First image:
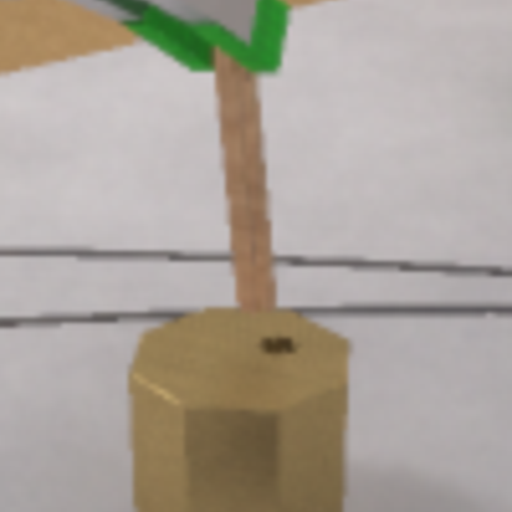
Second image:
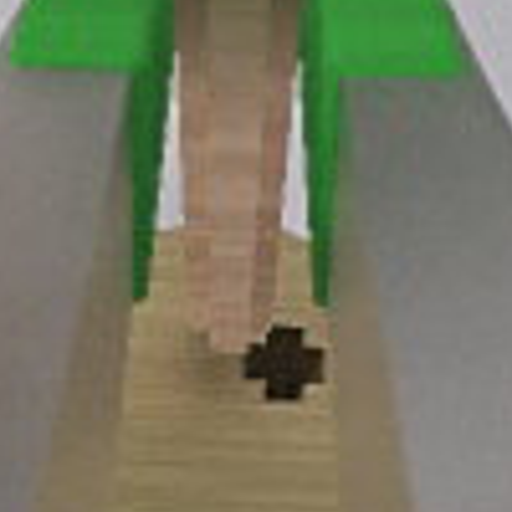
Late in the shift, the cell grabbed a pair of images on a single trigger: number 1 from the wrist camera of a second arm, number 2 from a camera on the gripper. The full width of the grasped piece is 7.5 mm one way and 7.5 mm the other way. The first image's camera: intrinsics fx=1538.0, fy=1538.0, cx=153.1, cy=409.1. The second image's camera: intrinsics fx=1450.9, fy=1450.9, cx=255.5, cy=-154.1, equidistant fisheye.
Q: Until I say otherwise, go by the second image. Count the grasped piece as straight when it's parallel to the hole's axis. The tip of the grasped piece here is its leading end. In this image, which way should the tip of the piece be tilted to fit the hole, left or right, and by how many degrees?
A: Left, 5 degrees
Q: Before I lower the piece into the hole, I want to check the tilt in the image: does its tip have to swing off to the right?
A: No
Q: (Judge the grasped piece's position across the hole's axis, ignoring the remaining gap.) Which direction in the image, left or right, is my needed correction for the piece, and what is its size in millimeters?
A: Right, 6 mm
